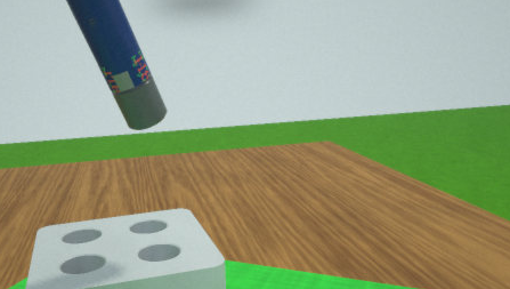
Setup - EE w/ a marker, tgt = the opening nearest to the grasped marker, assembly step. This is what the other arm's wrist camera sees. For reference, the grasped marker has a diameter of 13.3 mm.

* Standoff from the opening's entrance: 47 mm

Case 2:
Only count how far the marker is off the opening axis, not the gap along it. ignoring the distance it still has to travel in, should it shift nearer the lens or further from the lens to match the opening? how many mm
further from the lens, 5 mm

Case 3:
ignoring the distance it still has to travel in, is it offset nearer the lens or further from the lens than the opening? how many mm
nearer the lens, 5 mm
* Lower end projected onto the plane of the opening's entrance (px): [160, 257]
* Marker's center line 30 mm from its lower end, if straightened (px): [140, 20]
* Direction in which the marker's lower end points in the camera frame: [0.33, 0.79, 0.52]
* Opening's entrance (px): [159, 251]

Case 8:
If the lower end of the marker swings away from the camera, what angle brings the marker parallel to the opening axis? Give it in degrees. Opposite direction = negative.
-15

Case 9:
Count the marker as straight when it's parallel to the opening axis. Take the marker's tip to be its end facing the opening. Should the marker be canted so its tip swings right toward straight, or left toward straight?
Left

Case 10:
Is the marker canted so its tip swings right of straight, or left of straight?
Right
